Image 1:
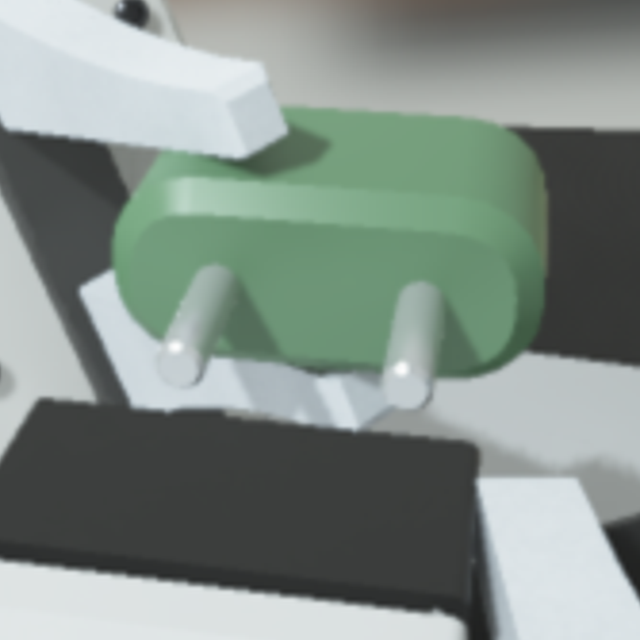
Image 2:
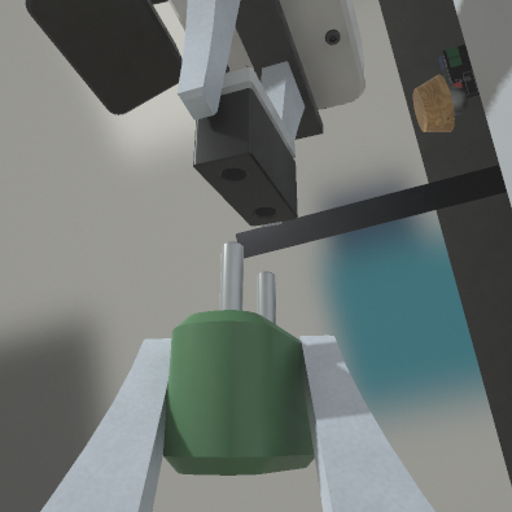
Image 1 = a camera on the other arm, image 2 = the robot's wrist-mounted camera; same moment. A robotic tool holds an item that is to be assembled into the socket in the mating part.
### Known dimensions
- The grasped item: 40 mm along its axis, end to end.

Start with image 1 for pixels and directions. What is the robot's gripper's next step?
It's lined up and straight, so guide it straight in.
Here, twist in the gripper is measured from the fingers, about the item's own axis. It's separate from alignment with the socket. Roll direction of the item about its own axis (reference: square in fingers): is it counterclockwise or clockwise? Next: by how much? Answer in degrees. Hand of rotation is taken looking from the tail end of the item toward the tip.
Counterclockwise, 22°
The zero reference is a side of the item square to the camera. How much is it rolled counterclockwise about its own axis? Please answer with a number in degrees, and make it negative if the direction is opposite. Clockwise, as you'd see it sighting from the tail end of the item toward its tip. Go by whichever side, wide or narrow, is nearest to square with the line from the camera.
-15
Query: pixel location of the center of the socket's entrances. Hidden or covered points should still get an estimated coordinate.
(252, 493)
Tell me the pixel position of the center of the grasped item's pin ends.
(291, 380)
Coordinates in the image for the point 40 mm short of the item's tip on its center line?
(352, 185)
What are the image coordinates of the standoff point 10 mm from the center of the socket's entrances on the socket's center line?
(276, 417)
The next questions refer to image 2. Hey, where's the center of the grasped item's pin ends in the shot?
(250, 260)
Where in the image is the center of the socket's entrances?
(250, 195)
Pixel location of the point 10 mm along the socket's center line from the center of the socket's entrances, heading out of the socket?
(250, 236)
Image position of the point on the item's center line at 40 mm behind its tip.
(249, 468)
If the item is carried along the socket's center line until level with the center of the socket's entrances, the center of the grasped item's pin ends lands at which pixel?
(251, 196)
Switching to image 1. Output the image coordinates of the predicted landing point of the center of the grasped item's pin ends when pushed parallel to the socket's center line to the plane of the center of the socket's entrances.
(254, 493)
